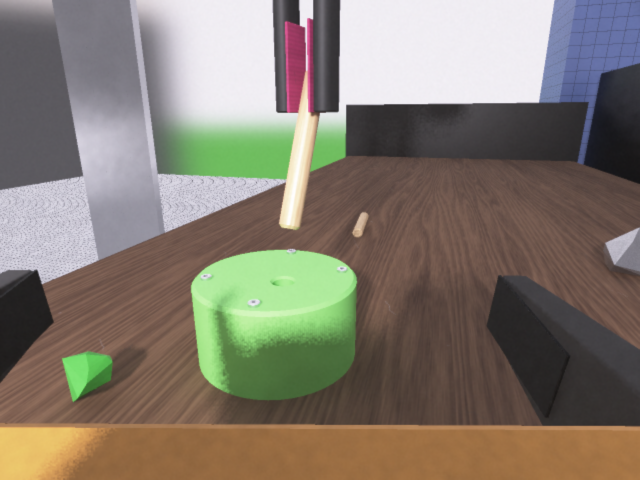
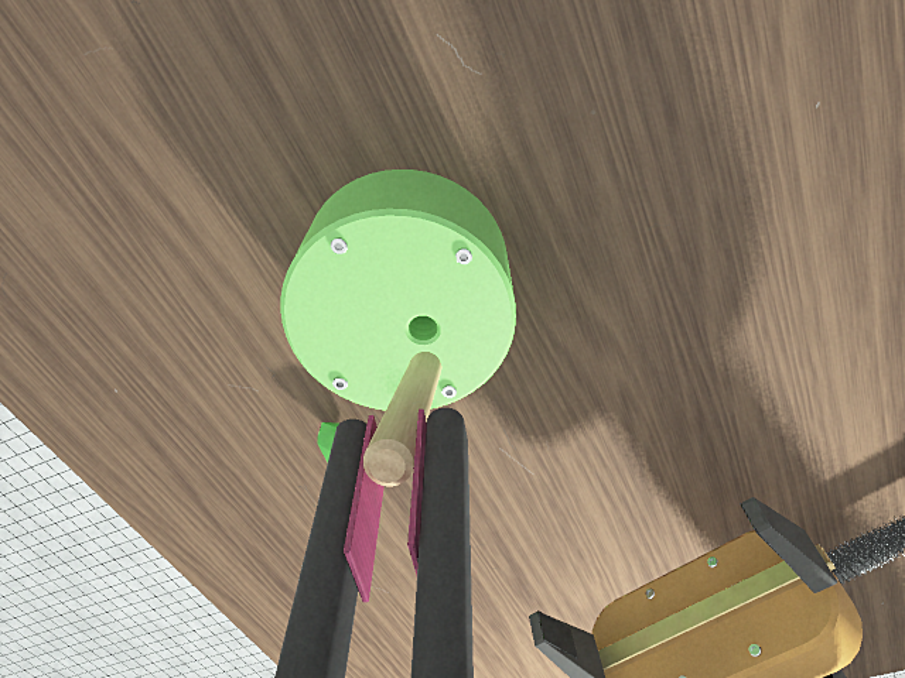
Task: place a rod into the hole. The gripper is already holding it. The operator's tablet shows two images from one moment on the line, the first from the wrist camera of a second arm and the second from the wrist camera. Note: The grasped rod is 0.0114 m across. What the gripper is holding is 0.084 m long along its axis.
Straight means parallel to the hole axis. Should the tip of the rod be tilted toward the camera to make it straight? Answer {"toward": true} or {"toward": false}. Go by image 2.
{"toward": true}

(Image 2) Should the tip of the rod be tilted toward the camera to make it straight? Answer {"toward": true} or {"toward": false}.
{"toward": true}

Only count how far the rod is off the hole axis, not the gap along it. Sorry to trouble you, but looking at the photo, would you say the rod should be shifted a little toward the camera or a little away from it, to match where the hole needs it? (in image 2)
away

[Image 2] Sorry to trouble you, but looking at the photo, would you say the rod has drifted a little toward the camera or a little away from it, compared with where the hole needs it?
toward

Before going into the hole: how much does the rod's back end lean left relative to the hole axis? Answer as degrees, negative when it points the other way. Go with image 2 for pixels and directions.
+5

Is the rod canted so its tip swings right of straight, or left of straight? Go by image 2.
Right
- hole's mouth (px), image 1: x=283, y=281
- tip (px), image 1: x=289, y=228
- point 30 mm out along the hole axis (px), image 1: x=281, y=228
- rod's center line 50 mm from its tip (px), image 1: x=305, y=135
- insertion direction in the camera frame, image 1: [0.00, 0.95, 0.30]
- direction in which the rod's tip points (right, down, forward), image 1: [-0.17, 0.99, 0.00]
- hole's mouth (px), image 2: x=422, y=329
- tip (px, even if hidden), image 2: x=425, y=365
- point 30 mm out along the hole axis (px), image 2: x=419, y=373
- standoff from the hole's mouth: 30 mm
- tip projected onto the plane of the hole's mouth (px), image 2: x=428, y=322
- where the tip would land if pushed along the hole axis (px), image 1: x=290, y=280

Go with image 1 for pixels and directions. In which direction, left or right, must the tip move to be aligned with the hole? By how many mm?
left, 4 mm

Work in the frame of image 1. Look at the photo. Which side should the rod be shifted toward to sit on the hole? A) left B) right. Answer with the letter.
A
